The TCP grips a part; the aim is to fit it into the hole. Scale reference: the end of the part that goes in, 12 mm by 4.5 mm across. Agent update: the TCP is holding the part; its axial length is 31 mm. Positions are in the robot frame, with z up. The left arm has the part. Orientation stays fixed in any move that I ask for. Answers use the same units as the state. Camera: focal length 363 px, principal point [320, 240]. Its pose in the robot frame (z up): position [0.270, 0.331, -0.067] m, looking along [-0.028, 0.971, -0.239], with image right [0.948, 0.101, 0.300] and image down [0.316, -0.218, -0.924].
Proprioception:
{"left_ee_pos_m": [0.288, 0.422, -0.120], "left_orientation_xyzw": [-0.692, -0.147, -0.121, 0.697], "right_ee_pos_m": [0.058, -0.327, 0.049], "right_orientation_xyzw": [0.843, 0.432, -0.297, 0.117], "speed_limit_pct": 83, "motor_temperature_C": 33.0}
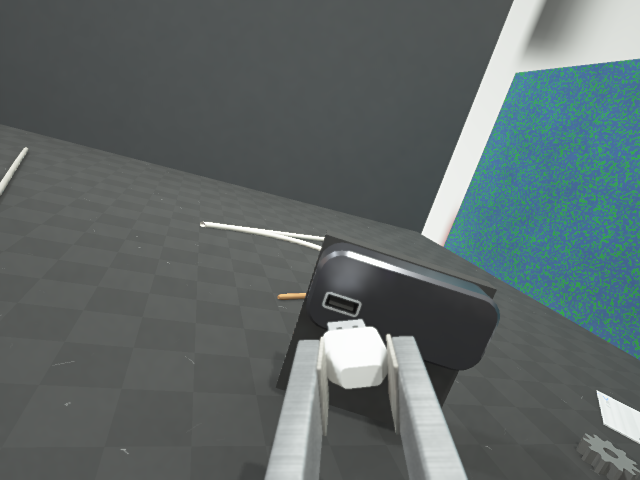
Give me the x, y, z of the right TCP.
[0.058, -0.327, 0.049]

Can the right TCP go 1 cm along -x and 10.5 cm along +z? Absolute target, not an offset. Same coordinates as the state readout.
[0.048, -0.327, 0.154]

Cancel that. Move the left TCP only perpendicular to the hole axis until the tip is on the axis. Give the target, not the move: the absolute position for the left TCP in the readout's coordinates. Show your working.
Now at [0.288, 0.422, -0.120]
Move by [-0.002, 0.000, 0.001]
x: 0.288 - 0.002 = 0.286
y: 0.422 + 0.000 = 0.422
z: -0.120 + 0.001 = -0.119
Answer: [0.286, 0.422, -0.119]
